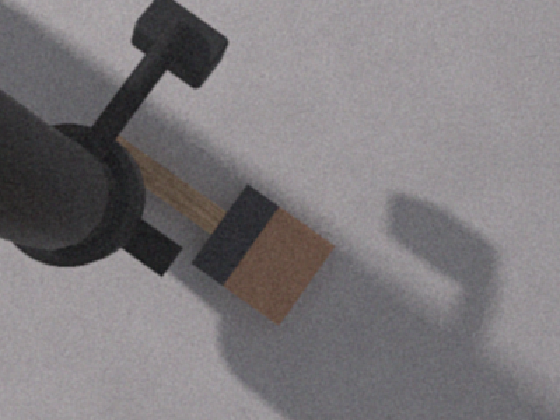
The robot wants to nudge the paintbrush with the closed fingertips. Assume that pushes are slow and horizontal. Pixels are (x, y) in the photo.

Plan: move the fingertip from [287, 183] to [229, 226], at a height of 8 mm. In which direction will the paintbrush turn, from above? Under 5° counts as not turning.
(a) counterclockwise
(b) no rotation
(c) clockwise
b
